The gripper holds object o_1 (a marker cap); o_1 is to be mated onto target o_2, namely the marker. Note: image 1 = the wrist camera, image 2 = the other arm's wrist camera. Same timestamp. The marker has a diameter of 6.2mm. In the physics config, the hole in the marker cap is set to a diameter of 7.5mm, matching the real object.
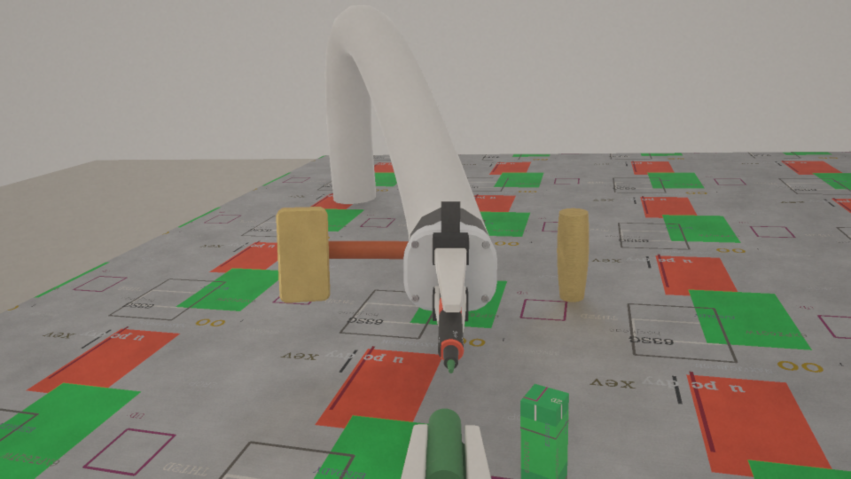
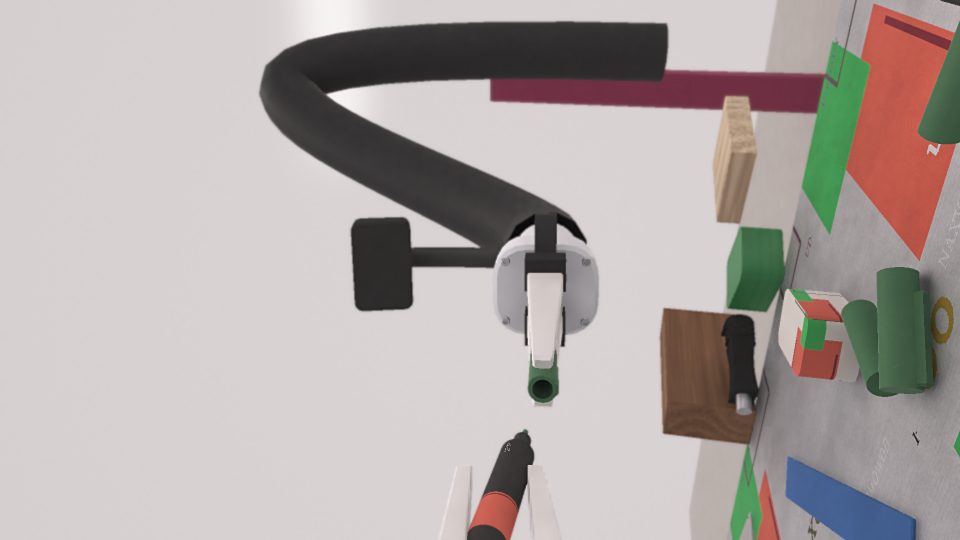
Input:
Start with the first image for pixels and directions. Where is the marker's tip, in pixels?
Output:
(451, 371)

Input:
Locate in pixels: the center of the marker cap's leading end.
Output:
(444, 422)

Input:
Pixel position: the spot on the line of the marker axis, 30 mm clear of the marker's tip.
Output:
(451, 420)

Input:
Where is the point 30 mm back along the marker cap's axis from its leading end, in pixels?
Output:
(444, 477)

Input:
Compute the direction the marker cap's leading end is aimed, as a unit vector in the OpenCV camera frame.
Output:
[0.04, -0.22, 0.98]

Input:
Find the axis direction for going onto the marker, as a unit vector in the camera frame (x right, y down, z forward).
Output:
[0.03, -0.34, 0.94]

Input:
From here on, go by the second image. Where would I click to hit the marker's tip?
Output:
(525, 431)

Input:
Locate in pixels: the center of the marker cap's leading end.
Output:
(542, 389)

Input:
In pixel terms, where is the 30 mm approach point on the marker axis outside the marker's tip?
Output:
(538, 393)

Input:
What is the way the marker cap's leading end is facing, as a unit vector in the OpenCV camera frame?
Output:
[-0.10, 0.24, -0.97]

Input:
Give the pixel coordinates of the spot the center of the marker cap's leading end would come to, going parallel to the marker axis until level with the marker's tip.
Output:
(530, 425)

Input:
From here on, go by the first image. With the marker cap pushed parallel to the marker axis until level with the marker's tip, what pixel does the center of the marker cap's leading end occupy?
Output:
(445, 374)

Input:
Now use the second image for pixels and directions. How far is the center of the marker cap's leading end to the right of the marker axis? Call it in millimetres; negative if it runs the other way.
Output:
+0.8

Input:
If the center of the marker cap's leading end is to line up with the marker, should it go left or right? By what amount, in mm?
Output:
Left, 0.8 mm

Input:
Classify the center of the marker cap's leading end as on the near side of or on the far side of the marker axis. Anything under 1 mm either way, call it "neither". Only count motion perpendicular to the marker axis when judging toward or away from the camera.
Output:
Near side

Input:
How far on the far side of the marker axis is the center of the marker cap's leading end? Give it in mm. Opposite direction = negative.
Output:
-2.6

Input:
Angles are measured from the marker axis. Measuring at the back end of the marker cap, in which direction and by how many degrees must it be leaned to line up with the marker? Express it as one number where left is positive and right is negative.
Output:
-7°

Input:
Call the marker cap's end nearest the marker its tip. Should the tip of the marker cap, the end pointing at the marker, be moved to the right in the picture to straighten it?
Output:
No

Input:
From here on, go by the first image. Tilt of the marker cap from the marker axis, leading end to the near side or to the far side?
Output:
Far side

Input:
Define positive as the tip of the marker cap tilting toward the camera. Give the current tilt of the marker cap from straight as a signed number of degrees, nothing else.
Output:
-7
